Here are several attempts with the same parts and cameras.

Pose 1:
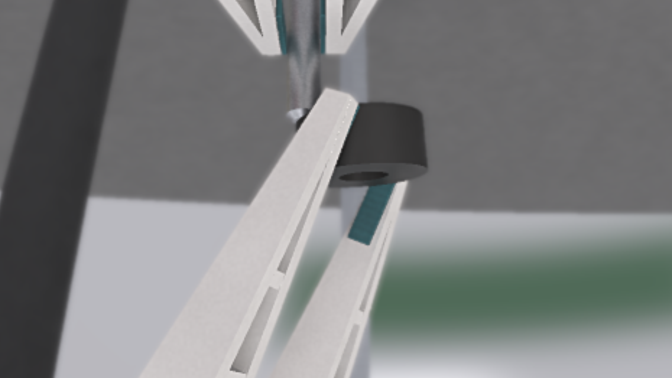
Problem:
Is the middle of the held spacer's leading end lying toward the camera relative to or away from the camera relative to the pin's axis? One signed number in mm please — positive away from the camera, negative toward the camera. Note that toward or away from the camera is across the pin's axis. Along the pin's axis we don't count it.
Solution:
-4
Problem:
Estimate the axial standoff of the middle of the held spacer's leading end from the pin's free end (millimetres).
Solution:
2 mm

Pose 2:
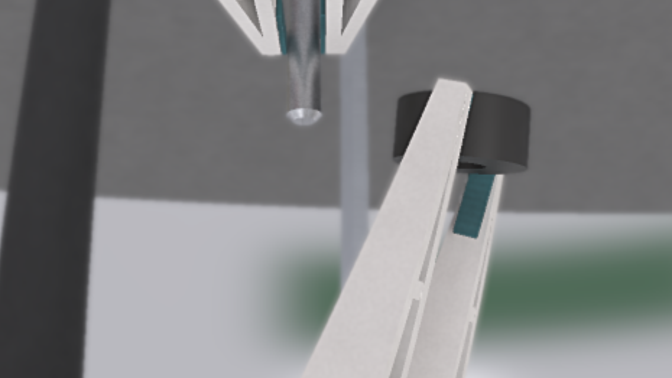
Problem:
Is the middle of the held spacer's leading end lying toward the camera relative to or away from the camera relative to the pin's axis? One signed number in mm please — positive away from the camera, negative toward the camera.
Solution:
-11
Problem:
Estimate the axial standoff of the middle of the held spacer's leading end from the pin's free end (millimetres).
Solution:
3 mm
